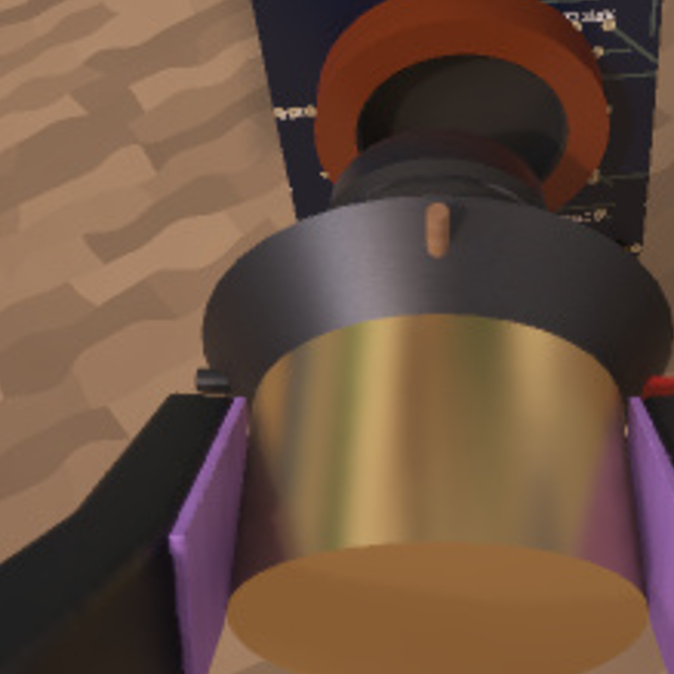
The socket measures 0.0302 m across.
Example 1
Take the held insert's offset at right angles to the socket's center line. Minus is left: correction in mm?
3.8 mm
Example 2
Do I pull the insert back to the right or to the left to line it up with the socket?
right
